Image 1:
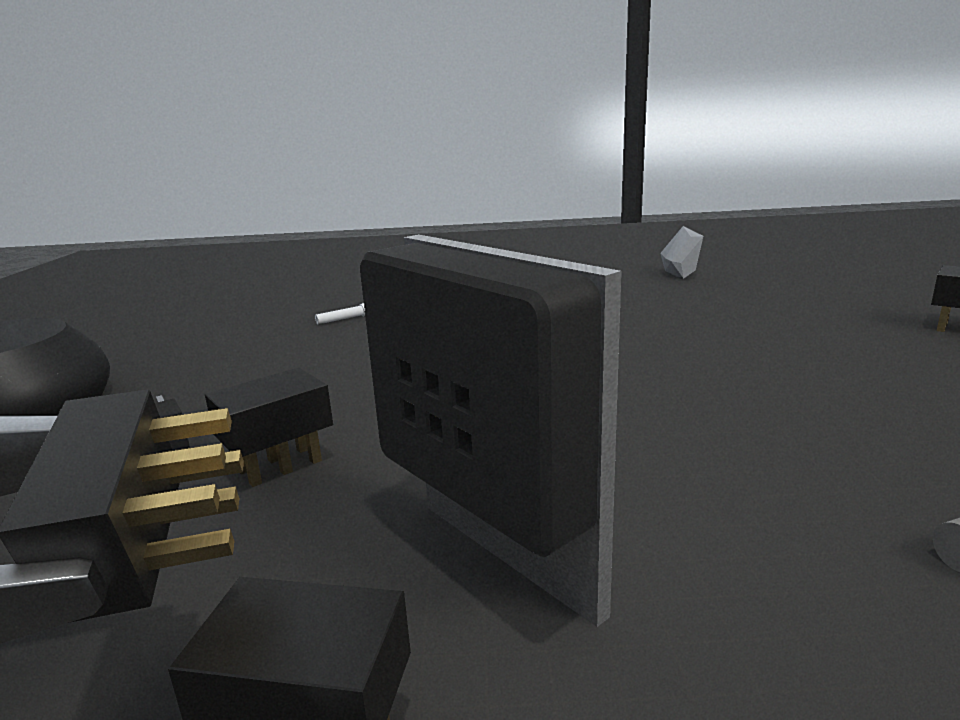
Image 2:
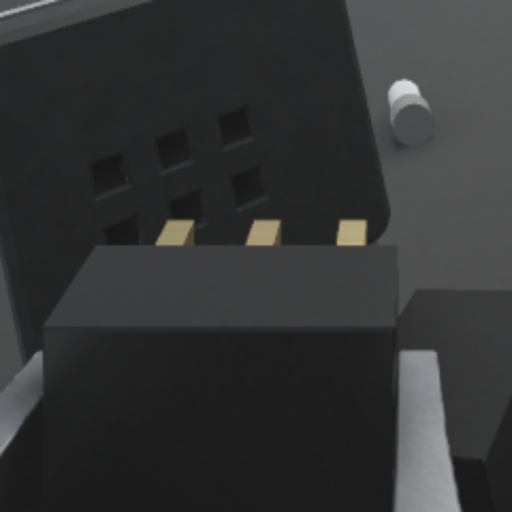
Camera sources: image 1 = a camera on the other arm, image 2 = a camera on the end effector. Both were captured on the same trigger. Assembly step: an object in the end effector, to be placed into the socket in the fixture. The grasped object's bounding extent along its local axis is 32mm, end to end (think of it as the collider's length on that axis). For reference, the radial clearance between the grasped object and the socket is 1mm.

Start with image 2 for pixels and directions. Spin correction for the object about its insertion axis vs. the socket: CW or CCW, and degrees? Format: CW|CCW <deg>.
CCW 12

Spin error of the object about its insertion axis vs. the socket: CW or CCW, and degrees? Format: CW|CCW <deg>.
CW 12

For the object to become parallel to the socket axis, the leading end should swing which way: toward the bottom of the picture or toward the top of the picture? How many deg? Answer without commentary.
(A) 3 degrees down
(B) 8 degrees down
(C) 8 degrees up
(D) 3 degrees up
B
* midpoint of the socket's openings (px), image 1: (432, 405)
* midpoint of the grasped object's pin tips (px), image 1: (230, 477)
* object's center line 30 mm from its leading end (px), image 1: (72, 503)
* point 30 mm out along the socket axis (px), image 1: (326, 446)
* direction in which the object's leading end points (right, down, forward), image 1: [0.97, -0.14, 0.18]
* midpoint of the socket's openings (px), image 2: (181, 181)
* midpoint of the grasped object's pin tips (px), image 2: (267, 276)
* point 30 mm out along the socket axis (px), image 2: (224, 233)
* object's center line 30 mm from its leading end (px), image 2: (223, 431)
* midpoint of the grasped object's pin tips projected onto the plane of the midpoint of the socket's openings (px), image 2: (181, 174)
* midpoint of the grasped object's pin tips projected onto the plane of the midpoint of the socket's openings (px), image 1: (432, 402)

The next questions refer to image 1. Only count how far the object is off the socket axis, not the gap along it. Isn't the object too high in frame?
Yes

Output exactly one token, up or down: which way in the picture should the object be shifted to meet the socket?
down

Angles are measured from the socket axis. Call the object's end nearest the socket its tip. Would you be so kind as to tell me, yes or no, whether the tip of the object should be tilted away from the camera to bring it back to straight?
Yes
